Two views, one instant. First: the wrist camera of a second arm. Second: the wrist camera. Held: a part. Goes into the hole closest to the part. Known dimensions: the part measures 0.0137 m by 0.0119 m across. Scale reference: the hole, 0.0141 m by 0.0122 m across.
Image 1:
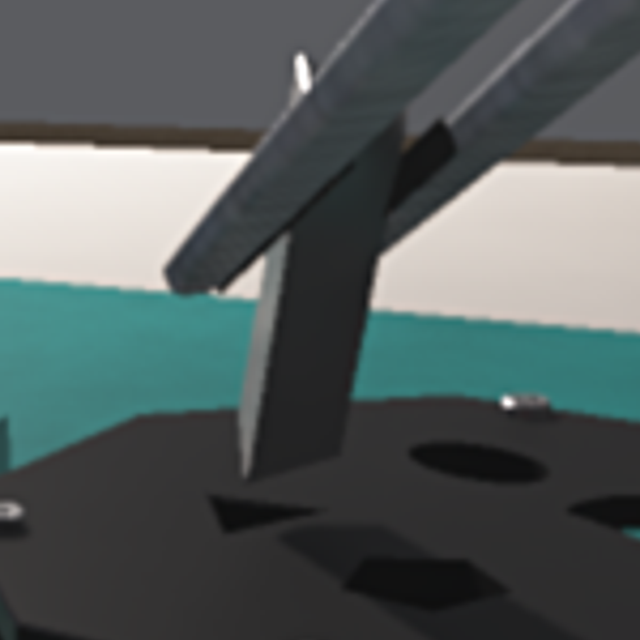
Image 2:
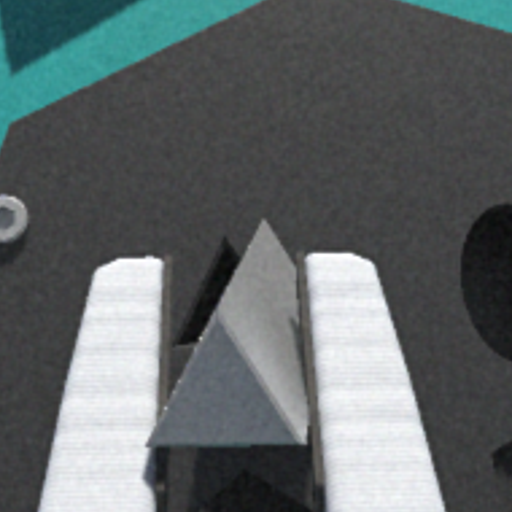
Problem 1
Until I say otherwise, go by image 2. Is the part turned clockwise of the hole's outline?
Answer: Yes.

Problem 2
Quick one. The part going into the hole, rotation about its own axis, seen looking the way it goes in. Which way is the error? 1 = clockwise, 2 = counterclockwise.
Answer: 1

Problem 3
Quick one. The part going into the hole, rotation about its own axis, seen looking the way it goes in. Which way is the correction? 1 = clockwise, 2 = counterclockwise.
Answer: 2

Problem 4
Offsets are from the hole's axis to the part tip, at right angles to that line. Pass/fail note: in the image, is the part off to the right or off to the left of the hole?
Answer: Off to the right

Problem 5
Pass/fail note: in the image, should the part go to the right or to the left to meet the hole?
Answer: To the left

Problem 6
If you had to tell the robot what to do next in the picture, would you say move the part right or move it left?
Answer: I'd say move it left.

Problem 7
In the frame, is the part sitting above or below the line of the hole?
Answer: Above

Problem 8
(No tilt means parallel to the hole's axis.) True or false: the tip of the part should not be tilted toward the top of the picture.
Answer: True

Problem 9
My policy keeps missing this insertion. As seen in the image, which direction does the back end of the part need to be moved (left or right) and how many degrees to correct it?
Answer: Right, 6 degrees

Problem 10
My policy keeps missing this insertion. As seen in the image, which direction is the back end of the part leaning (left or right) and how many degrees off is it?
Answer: Left, 6 degrees

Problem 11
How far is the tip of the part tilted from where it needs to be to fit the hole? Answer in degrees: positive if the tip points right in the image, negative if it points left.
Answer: +6°
